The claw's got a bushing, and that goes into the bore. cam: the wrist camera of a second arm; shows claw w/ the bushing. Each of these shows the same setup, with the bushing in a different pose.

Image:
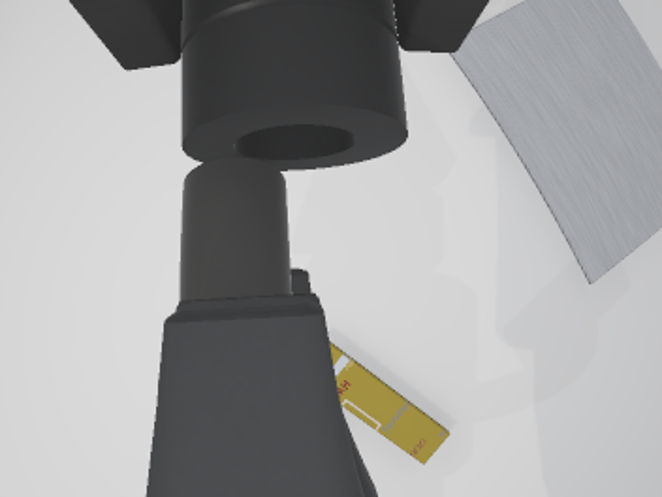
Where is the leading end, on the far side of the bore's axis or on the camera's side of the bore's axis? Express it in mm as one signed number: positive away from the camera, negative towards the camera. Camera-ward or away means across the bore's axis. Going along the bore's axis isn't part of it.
+9.3
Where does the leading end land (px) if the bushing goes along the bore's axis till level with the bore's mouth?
[233, 167]
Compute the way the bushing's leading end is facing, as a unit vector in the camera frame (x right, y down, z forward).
[-0.06, -0.96, 0.28]
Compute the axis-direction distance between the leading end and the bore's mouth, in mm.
2.7

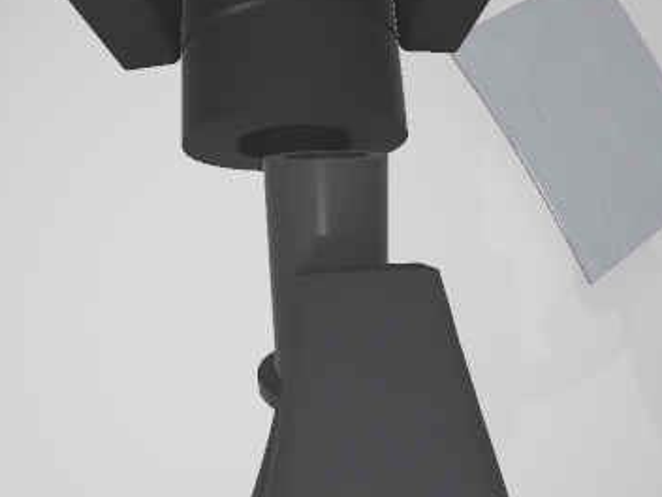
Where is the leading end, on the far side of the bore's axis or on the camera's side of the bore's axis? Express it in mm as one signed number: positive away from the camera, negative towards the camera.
-3.5
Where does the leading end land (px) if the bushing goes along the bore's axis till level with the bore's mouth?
[324, 133]
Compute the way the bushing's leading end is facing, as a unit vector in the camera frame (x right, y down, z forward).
[-0.04, -0.92, -0.40]
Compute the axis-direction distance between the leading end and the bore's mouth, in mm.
2.5

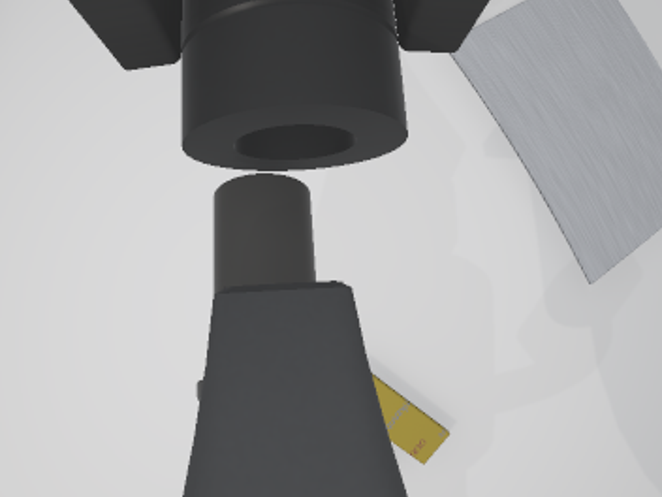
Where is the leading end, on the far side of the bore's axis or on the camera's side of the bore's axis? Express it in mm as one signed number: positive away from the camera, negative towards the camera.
+13.8
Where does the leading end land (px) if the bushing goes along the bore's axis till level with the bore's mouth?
[260, 173]
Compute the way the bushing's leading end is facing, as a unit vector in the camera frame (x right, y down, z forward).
[-0.05, -0.97, 0.22]
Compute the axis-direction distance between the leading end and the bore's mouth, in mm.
3.4

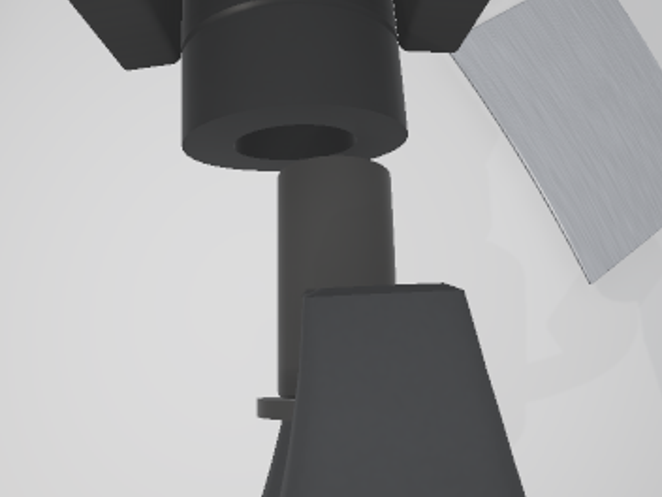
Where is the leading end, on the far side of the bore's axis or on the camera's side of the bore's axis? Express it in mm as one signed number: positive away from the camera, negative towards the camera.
+3.0
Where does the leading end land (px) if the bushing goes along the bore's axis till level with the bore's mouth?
[332, 149]
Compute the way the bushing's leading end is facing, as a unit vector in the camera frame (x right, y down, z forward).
[-0.01, -0.99, 0.10]
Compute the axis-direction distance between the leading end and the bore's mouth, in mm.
3.8

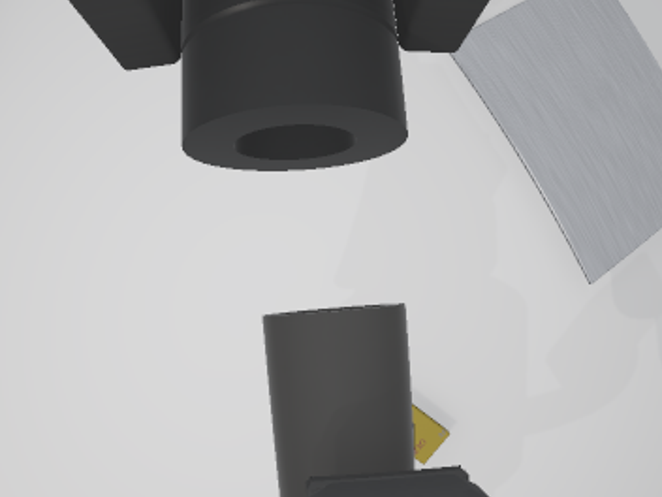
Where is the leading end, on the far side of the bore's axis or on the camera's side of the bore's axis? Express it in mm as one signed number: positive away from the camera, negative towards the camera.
-9.7
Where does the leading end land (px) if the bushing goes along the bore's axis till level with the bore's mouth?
[322, 115]
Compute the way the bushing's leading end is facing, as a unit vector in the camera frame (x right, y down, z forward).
[-0.09, -0.99, -0.06]
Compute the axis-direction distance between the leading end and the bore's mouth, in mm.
19.1

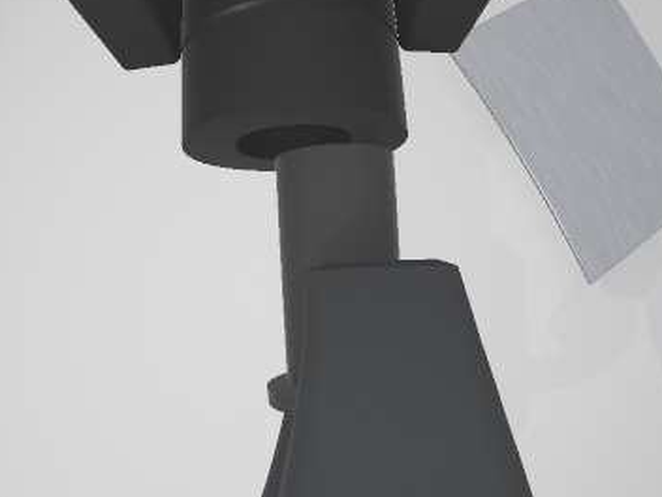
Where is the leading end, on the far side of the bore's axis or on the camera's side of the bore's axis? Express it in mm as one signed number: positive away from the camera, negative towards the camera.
0.0
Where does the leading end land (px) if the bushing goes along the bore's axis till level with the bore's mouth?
[333, 141]
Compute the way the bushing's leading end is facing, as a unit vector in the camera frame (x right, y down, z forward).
[-0.05, -0.99, -0.12]
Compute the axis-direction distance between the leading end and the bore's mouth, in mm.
1.9

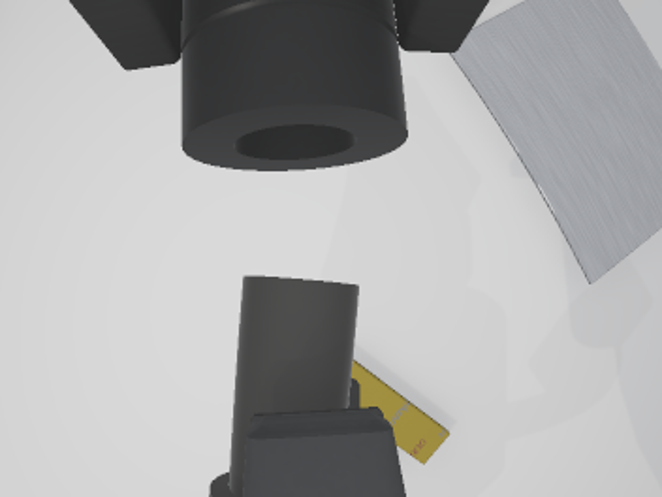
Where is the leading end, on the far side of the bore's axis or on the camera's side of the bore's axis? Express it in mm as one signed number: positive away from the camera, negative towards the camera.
+1.9
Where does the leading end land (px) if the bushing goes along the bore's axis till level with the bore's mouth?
[294, 148]
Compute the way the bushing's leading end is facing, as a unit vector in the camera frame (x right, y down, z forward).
[0.08, -0.99, -0.07]
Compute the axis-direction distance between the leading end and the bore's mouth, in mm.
15.9

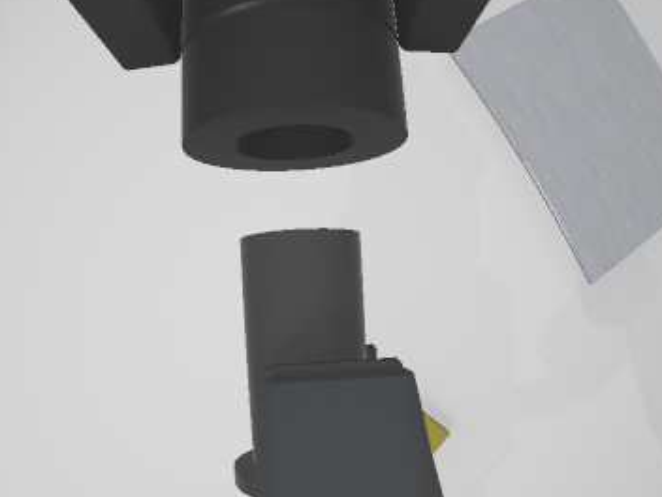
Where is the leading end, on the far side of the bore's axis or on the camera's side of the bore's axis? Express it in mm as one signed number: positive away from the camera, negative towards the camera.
0.0
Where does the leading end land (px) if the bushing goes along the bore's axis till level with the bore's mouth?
[295, 144]
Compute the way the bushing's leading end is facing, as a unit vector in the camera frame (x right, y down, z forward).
[-0.05, -1.00, -0.06]
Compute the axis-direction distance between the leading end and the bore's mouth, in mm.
10.9
